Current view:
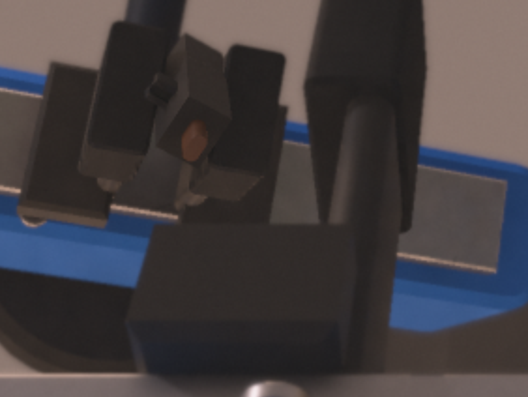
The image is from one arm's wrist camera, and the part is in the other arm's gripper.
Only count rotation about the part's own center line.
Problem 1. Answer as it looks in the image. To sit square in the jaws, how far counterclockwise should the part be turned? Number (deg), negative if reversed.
+19
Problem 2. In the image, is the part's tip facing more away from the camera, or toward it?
Toward
